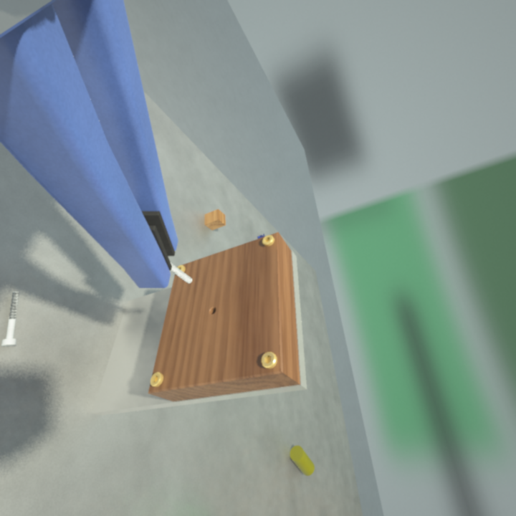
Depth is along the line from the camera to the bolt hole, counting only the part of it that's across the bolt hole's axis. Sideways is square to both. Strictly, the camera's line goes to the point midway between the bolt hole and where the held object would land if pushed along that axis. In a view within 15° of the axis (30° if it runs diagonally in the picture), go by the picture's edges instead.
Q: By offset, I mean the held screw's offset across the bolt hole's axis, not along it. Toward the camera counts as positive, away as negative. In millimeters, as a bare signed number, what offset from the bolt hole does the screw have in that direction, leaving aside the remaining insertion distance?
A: -4.4
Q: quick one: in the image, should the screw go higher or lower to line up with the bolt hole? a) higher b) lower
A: b
